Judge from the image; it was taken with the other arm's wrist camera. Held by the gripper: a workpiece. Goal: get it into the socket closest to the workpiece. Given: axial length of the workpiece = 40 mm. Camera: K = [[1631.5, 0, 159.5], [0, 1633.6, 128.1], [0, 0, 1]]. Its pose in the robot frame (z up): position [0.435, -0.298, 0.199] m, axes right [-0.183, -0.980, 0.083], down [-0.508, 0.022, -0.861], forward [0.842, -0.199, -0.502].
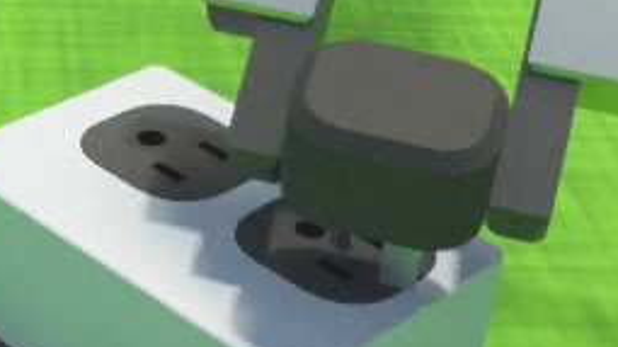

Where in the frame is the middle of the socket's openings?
(335, 243)

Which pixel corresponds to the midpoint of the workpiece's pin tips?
(375, 250)

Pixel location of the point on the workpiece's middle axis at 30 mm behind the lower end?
(393, 134)

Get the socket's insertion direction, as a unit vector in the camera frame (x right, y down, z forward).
[-0.08, 0.86, 0.50]

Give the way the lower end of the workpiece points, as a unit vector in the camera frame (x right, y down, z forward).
[0.00, 0.68, 0.73]

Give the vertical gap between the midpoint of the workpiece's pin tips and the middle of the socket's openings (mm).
3.1 mm

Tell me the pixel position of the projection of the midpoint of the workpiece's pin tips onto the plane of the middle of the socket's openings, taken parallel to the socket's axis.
(372, 265)

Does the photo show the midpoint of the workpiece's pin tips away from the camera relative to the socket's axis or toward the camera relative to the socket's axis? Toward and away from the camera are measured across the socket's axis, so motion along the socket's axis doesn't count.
toward

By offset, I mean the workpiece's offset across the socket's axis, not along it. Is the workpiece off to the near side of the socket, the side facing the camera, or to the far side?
near

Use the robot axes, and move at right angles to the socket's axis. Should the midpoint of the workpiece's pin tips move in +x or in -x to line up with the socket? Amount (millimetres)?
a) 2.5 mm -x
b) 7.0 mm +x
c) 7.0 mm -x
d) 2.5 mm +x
b

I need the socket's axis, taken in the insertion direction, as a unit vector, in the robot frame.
[0.00, 0.00, -1.00]

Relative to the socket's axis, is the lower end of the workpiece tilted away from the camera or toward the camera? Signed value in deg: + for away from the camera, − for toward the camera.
17.1

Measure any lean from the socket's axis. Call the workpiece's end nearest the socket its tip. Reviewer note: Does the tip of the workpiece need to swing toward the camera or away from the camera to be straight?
The tip needs to swing 17.1° toward the camera.

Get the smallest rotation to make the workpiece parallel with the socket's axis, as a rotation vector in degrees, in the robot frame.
[7, 16, 0]

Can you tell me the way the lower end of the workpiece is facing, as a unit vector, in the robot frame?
[0.27, -0.13, -0.96]

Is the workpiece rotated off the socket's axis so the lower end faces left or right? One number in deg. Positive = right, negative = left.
1.0

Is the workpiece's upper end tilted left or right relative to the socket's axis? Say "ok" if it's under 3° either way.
ok

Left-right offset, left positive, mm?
-7.2 mm

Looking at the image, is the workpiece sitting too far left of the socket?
No

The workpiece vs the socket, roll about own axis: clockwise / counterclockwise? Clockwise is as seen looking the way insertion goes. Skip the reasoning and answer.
counterclockwise

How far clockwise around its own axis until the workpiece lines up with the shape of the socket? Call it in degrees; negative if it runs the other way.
27.4
